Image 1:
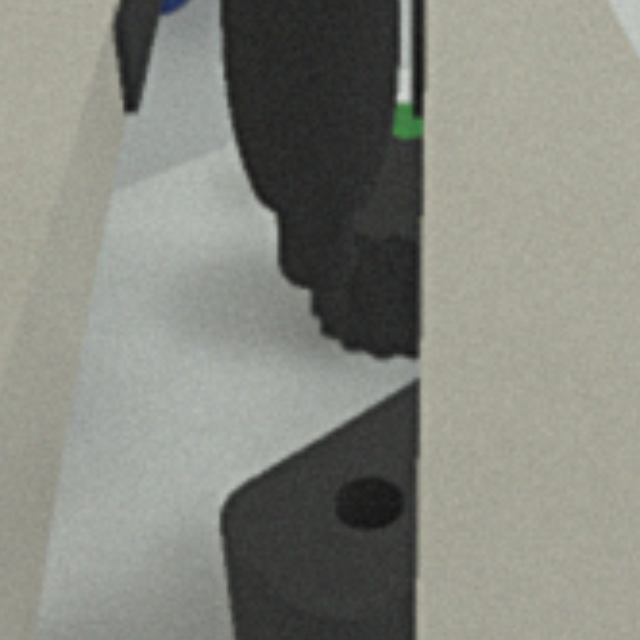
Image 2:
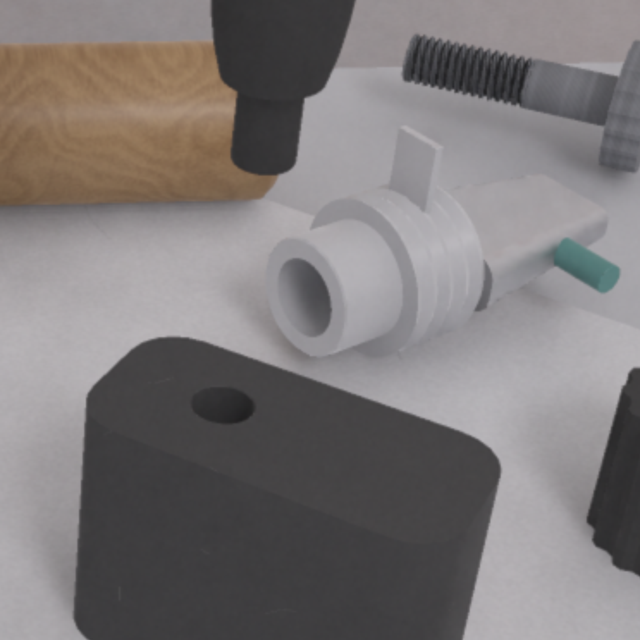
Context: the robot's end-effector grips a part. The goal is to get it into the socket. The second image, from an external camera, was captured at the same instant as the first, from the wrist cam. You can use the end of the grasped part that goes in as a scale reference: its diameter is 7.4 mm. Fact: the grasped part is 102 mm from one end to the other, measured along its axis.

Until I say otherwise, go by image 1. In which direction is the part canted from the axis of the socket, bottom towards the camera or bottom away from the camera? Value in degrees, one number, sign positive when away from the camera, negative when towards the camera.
0.5
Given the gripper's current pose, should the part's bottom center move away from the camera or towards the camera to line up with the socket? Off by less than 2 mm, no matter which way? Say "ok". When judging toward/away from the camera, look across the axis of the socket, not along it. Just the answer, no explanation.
Towards
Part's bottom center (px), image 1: (317, 266)
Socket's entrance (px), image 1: (368, 502)
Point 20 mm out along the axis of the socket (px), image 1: (363, 367)
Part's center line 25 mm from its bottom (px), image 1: (311, 51)
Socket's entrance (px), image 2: (222, 404)
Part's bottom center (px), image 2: (262, 160)
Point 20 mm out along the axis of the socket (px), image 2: (239, 260)
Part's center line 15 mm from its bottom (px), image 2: (277, 36)
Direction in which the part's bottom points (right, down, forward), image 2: [-0.02, 0.81, 0.58]
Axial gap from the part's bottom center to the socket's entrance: 30.0 mm
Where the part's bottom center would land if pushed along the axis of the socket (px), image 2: (236, 380)
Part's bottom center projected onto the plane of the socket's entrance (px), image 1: (329, 478)
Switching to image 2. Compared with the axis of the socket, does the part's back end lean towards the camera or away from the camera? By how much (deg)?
Towards, 1.1°
